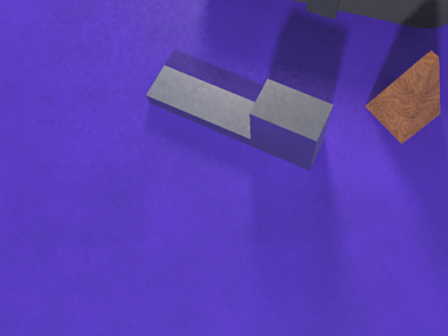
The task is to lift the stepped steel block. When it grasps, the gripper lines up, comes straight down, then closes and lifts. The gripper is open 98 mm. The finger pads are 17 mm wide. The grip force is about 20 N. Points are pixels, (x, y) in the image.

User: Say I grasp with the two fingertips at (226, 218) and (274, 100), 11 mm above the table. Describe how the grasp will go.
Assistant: It's held firmly, and lifts cleanly.
